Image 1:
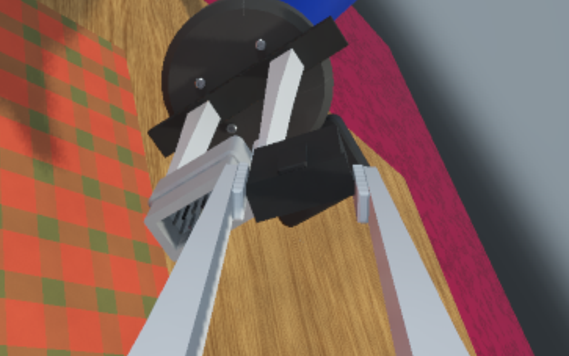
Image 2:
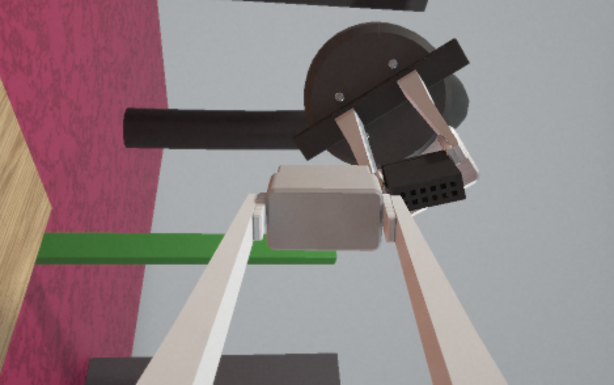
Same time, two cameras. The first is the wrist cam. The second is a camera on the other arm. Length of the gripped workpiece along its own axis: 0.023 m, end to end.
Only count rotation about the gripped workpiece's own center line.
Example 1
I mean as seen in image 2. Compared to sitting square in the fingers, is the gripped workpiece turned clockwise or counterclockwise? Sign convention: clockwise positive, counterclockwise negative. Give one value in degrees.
19
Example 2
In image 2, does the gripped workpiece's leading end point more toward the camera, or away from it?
toward
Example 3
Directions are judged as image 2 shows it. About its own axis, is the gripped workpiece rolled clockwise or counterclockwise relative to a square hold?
clockwise
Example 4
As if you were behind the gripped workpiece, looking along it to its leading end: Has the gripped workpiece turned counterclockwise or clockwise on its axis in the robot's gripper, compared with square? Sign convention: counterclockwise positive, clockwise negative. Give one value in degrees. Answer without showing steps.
19
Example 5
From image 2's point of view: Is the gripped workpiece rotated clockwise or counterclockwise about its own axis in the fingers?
clockwise
